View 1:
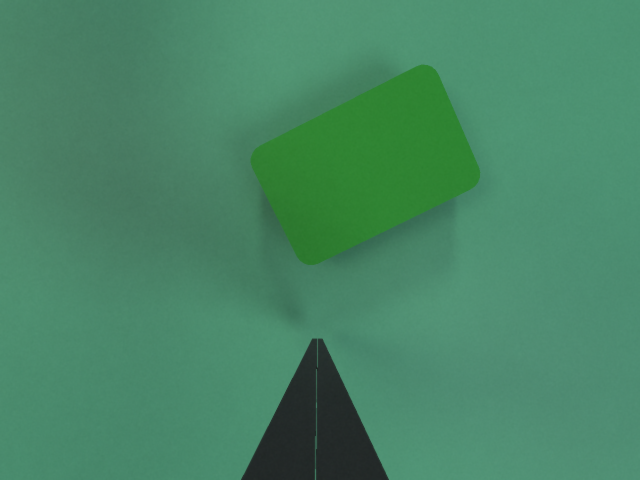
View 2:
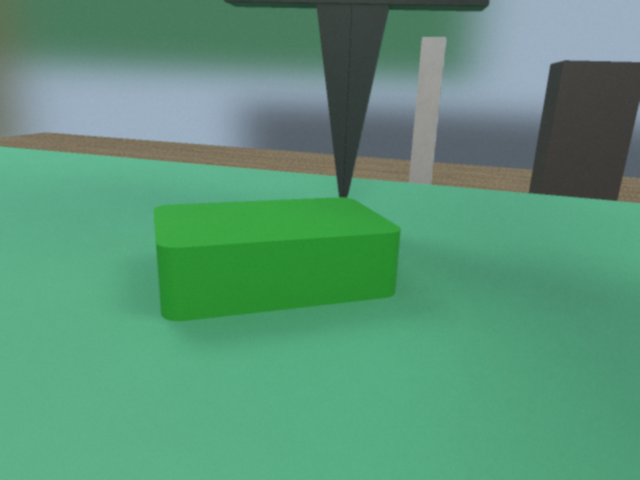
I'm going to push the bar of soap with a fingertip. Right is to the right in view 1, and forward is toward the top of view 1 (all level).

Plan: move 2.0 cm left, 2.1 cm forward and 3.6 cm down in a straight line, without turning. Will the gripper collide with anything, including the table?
Yes
